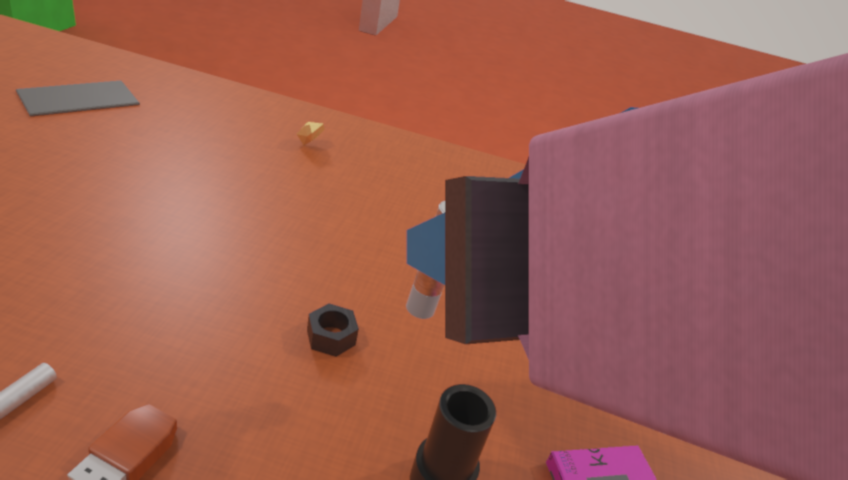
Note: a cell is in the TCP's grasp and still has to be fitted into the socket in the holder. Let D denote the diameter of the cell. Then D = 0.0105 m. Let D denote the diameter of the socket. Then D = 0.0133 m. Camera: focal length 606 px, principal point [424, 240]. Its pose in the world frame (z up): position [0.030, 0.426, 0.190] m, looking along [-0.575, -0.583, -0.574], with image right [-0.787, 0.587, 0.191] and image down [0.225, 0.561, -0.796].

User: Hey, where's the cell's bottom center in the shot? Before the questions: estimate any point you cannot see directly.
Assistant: [420, 309]
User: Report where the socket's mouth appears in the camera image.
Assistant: [468, 406]
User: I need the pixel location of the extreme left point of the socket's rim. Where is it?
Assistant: [448, 399]
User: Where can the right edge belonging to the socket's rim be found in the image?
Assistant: [488, 412]
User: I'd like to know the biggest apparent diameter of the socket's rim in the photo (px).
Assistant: 43 px
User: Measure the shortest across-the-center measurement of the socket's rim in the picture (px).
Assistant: 32 px
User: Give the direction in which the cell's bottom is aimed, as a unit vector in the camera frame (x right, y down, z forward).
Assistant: [-0.26, 0.79, 0.56]
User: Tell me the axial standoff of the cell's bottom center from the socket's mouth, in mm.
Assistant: 4 mm
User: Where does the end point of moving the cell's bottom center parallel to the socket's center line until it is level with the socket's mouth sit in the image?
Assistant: [418, 317]
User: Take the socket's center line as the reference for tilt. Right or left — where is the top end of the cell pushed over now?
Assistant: It is pushed over to the right.
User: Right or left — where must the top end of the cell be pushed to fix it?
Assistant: It must be pushed to the left.
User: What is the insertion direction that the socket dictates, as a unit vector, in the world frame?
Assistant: [0.00, 0.00, -1.00]
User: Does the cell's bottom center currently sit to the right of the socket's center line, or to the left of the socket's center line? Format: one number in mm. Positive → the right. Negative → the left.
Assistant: -25
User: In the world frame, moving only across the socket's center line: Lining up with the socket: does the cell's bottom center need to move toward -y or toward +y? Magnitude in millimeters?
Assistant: +y, 40 mm
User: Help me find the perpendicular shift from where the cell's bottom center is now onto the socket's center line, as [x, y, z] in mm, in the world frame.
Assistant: [9.2, 39.8, 0.0]
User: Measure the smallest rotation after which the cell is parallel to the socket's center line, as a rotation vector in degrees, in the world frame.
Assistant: [2, 3, 0]
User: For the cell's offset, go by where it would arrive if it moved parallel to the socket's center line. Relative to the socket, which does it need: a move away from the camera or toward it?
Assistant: toward
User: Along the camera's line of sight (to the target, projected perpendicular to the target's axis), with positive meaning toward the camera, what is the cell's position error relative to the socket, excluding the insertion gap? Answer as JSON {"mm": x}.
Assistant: {"mm": -32}
